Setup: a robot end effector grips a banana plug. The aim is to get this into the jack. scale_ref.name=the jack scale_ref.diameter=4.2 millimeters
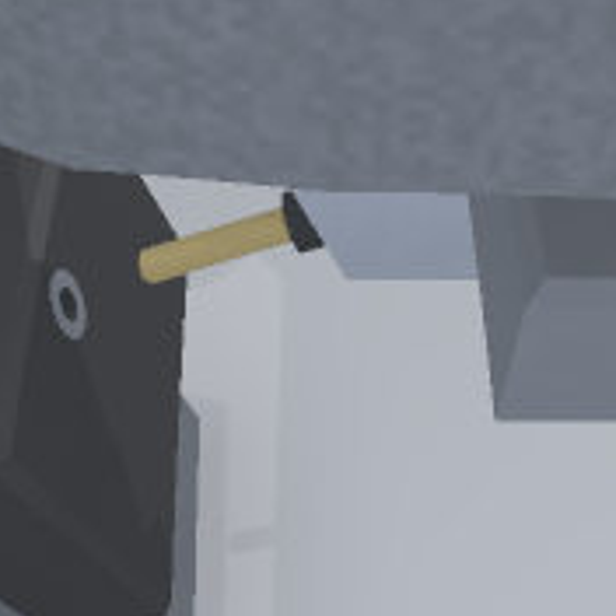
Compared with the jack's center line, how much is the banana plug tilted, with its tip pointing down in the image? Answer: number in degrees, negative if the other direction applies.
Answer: 3

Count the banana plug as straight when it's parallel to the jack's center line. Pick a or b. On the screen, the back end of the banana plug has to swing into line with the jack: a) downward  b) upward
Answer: a

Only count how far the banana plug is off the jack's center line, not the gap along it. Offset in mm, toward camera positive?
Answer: -1.6 mm

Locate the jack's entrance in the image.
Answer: (68, 304)

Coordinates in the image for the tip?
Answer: (142, 268)

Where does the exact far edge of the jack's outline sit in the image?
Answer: (76, 302)

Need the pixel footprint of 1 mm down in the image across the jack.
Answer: 8.7

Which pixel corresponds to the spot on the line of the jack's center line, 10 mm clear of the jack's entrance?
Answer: (146, 284)

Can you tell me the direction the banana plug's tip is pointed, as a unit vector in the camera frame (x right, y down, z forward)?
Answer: [-0.95, 0.24, 0.21]

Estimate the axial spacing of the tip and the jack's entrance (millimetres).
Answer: 9.4

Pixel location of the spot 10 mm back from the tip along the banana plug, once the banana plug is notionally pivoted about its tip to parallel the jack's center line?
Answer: (225, 247)

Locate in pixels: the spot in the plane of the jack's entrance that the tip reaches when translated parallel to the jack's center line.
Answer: (70, 287)

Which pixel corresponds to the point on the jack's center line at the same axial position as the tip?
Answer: (141, 285)

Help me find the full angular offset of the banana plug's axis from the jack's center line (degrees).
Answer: 3
